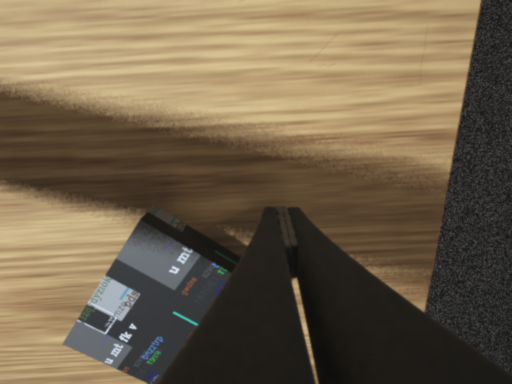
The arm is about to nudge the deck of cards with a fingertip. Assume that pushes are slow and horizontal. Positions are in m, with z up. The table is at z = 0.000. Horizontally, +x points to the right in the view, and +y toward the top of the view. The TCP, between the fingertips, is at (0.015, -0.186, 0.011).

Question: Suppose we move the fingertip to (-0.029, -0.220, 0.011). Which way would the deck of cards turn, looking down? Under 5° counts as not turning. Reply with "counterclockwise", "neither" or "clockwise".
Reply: neither

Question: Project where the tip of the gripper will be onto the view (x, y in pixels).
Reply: (197, 278)

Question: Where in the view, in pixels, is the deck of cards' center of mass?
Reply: (160, 304)

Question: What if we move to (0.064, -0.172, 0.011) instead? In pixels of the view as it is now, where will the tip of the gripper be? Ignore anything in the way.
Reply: (386, 192)

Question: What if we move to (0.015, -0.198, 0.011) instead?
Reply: (280, 241)

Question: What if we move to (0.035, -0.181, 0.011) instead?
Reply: (324, 210)

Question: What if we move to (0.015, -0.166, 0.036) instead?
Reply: (288, 200)
